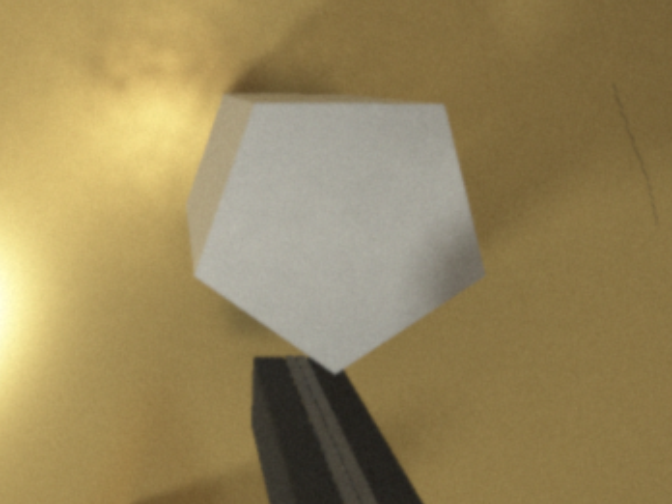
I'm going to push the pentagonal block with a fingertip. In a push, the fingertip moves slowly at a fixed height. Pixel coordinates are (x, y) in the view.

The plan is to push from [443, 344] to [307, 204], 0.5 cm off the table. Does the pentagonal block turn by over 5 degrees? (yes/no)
no
